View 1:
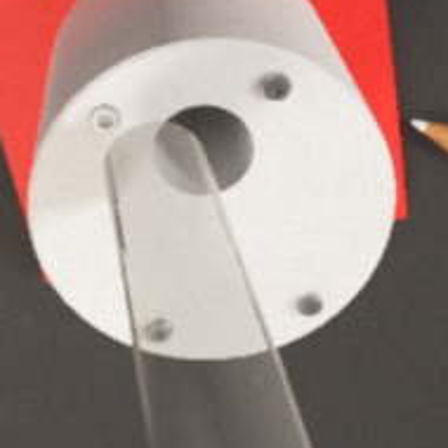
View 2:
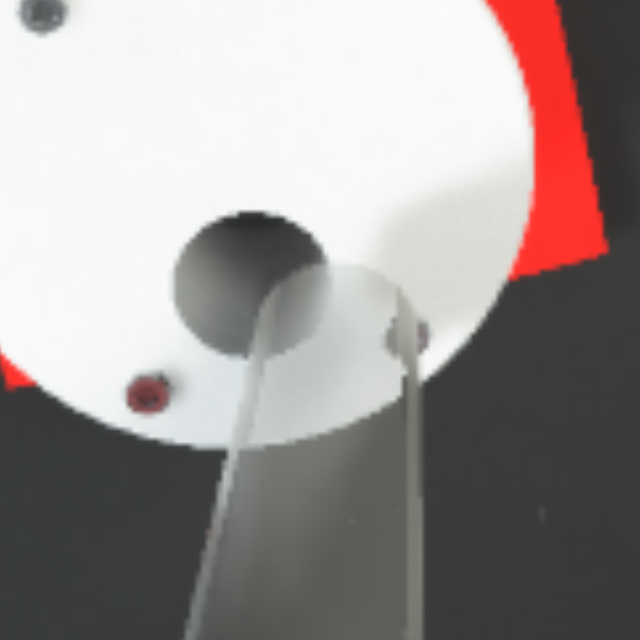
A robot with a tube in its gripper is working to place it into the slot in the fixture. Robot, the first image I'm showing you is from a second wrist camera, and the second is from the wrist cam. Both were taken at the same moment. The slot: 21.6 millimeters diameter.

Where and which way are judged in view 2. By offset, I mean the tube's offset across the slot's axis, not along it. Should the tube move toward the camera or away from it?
toward
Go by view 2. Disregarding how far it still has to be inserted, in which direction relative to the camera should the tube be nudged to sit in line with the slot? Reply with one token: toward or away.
toward
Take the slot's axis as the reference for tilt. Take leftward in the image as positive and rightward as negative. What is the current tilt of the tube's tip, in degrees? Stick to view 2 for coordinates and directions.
-5°
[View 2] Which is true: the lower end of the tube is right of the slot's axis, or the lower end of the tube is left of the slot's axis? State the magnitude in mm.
right, 10.6 mm
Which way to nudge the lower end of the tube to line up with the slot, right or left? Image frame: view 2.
left
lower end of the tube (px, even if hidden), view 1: (154, 166)
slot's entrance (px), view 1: (203, 151)
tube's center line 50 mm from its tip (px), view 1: (191, 303)
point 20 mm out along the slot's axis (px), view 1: (210, 194)
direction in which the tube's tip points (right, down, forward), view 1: [-0.10, -0.63, 0.77]
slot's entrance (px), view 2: (252, 286)
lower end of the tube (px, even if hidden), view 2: (337, 333)
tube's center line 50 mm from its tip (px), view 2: (316, 530)
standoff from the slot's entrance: 11.8 mm
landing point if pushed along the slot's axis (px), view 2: (332, 298)
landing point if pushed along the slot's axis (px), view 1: (152, 141)
